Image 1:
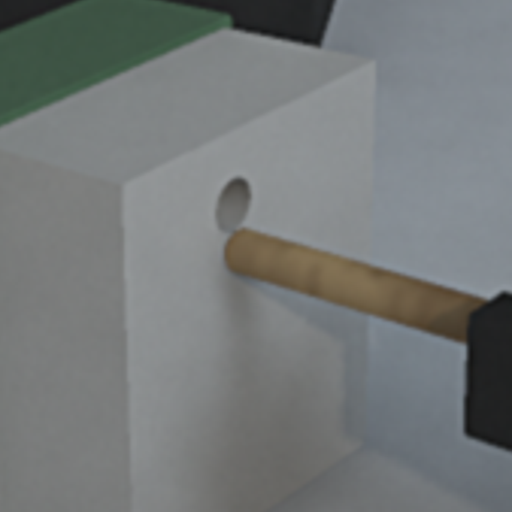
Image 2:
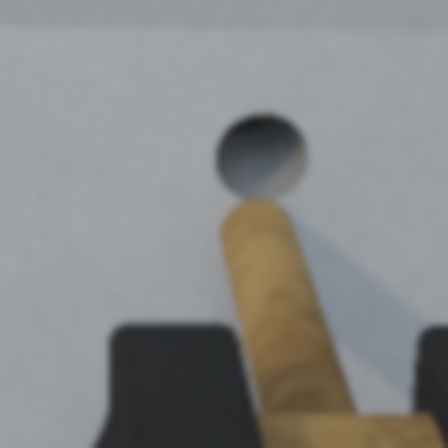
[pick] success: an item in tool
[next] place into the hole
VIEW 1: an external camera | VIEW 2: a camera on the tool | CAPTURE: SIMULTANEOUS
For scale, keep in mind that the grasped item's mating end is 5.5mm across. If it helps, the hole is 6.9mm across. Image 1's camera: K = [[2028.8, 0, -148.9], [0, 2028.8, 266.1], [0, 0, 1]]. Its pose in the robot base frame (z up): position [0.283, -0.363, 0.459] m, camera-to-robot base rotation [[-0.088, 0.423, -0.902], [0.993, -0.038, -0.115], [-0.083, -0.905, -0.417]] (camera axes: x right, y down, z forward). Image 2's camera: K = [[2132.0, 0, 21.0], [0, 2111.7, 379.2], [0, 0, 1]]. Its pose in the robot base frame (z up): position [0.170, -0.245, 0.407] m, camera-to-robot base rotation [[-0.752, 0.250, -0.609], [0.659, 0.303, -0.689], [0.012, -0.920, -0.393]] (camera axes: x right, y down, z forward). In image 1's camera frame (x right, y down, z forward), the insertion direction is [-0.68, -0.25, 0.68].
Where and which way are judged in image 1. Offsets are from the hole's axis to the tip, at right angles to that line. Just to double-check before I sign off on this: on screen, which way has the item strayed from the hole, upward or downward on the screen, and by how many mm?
Downward, 4.9 mm
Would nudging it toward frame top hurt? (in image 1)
No
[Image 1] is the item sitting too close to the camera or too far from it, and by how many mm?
too far from the camera, 2.6 mm
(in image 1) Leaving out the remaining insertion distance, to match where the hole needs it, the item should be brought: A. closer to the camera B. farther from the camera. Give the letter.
A
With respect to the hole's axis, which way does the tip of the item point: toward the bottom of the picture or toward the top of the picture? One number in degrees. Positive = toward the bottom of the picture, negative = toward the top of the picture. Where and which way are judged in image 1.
0
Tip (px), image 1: (233, 248)
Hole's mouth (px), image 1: (233, 205)
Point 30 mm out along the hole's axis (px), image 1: (457, 269)
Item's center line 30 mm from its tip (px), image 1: (455, 315)
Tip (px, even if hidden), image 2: (256, 230)
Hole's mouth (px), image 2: (261, 157)
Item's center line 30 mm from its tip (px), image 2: (302, 391)
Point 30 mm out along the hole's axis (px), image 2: (310, 305)
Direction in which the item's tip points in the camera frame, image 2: [0.01, -0.39, 0.92]
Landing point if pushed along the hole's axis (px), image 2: (255, 230)
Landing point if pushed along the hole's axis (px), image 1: (232, 248)
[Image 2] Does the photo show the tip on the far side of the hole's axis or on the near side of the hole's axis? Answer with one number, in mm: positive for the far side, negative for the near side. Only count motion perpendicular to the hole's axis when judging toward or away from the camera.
5.2
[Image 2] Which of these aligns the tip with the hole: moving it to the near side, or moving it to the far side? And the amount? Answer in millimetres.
Near side, 5.2 mm
